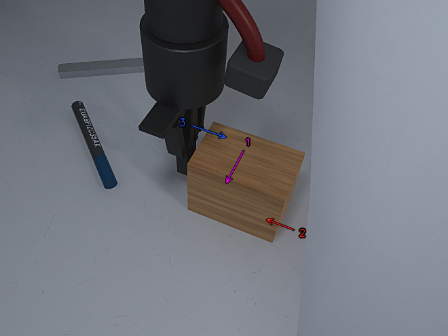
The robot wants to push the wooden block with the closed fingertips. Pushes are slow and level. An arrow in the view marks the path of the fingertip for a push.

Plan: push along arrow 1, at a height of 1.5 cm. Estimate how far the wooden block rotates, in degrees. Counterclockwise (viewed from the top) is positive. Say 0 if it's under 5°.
33

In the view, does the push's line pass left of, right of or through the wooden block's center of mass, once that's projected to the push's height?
Left of it

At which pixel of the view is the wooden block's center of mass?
[243, 182]

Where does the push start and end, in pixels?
From [243, 150] to [226, 182]
